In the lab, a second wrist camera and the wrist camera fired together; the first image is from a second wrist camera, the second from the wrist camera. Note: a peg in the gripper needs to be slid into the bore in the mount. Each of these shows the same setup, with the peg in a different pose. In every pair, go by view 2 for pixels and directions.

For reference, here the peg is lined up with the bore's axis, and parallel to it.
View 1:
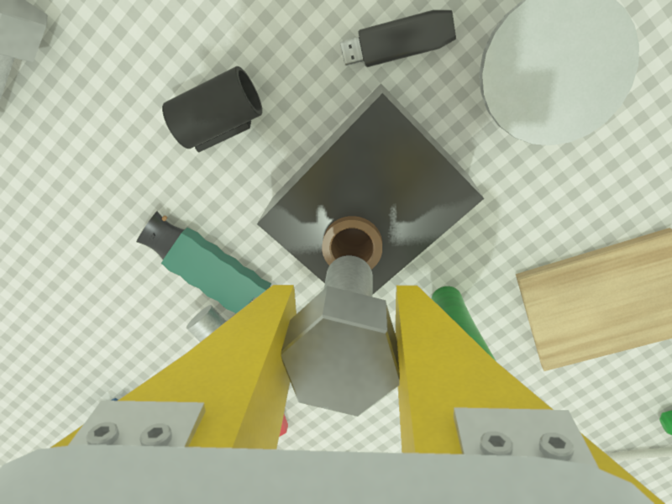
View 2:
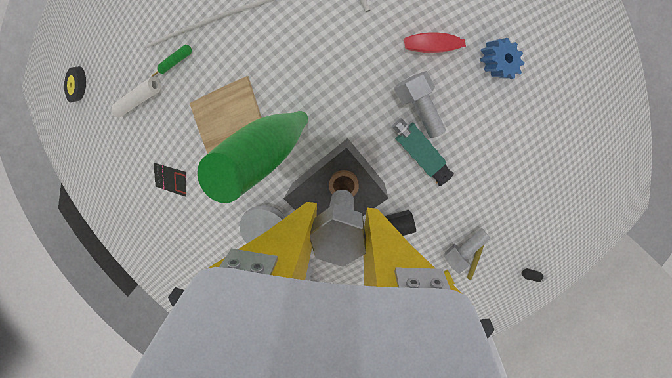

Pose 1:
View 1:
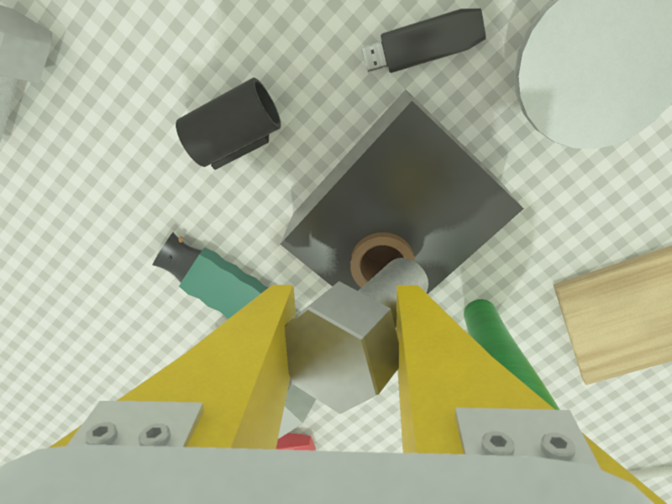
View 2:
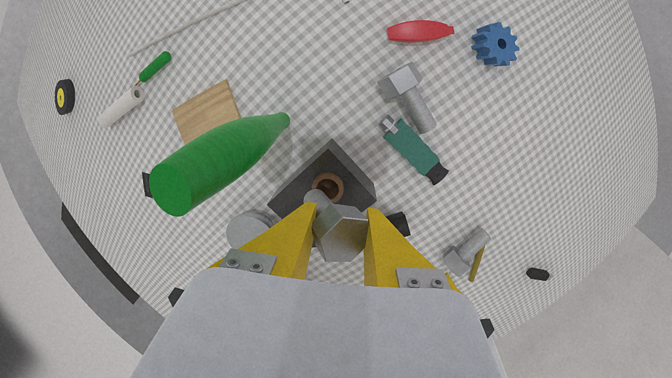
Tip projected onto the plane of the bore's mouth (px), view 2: (317, 191)
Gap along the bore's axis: 12.5 mm
